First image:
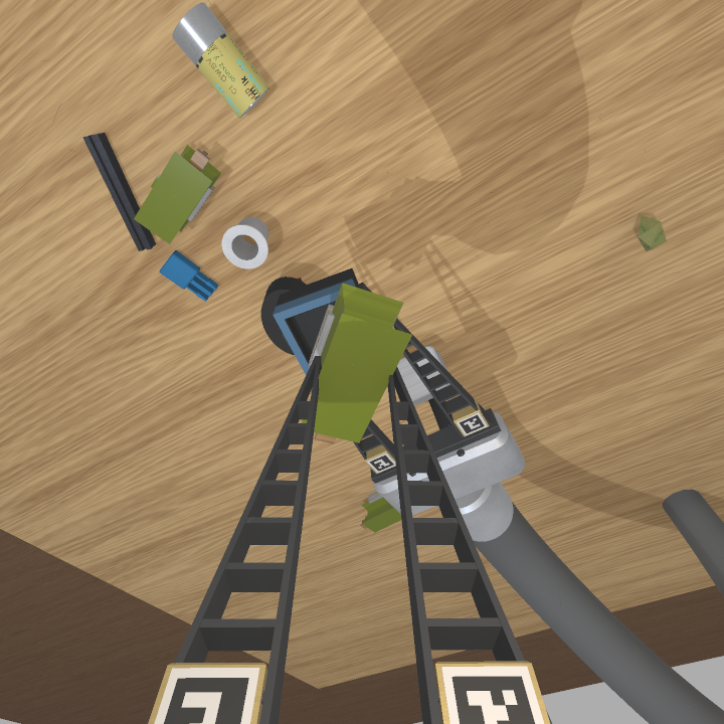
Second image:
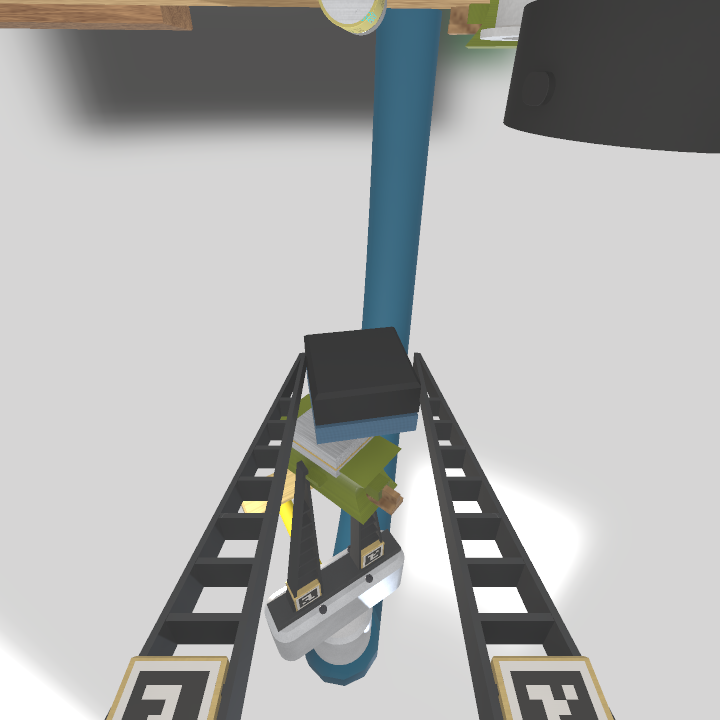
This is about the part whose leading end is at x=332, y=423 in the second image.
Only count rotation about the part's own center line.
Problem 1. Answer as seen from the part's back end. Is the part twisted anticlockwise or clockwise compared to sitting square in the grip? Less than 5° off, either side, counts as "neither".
clockwise
